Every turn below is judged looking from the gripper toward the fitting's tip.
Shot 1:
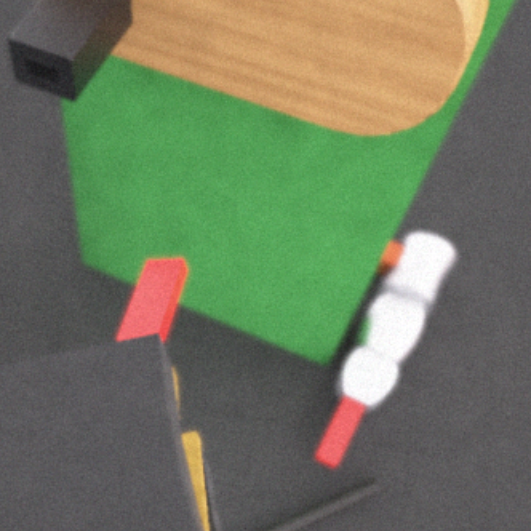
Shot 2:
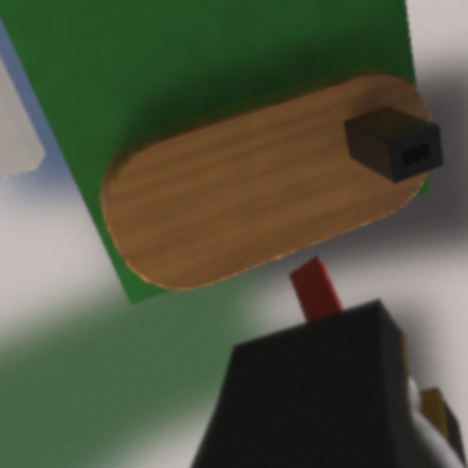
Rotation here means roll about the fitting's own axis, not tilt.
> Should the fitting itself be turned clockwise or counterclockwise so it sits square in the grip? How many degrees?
3° clockwise
